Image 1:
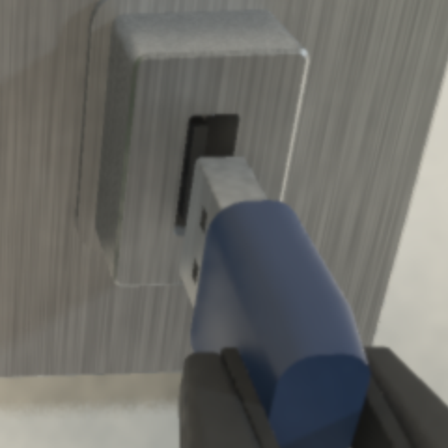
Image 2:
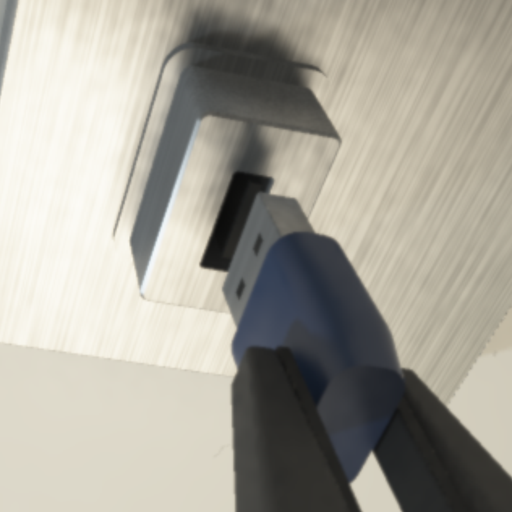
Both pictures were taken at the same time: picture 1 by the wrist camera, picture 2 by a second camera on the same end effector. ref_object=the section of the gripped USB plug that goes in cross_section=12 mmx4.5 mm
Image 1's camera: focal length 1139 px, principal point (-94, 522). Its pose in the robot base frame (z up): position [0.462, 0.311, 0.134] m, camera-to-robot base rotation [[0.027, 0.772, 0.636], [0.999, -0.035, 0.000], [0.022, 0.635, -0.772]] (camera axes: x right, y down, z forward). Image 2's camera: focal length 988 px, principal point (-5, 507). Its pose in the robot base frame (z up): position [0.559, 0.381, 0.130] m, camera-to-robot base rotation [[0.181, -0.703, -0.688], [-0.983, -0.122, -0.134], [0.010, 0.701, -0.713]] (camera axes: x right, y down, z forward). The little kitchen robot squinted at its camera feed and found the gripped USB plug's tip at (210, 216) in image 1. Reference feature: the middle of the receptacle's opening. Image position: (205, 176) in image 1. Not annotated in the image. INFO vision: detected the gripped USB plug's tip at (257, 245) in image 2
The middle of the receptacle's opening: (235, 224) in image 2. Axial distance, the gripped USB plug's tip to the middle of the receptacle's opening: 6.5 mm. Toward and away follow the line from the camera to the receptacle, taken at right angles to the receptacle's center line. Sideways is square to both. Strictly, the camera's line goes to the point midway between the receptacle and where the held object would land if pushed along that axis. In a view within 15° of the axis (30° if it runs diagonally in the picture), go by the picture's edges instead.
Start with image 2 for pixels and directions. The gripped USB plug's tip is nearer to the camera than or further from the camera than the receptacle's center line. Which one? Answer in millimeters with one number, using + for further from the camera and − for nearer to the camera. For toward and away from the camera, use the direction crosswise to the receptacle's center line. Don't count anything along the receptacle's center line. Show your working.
Image 2: tip at (257, 245), receptacle at (235, 224)
Image 1: tip at (210, 216), receptacle at (205, 176)
Let g be the gap along the axis, d the offset away from image 2's camera, and s the offset to the right in image 2
s ≈ 1.4 mm
In image 2 it looks 3.0 mm out along the axis: 0.52 g + 0.85 d - 0.01 s = 3.0
In image 1 it looks 3.4 mm out along the axis: 0.46 g - 0.89 d + 0.07 s = 3.4
Solving: g = 6.4 mm, d = -0.4 mm
So: -0.4
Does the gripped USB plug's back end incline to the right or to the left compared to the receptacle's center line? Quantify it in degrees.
2° right
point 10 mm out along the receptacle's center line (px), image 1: (230, 220)
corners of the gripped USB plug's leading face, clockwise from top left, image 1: (195, 157), (244, 155), (223, 271), (178, 272)
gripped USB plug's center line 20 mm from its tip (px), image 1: (263, 329)
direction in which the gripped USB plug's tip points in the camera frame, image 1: [-0.02, -0.67, 0.74]
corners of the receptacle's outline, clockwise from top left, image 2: (233, 170), (276, 177), (237, 274), (197, 267)
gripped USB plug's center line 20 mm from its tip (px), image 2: (303, 343)
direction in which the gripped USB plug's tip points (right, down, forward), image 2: [-0.02, -0.67, 0.74]
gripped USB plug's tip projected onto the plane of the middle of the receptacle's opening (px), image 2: (246, 216)
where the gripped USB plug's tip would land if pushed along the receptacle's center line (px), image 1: (195, 188)
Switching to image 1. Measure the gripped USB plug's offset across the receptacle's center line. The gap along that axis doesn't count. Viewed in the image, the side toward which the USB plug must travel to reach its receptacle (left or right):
Right
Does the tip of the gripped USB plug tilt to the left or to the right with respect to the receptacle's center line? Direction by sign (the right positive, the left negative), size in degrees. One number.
2
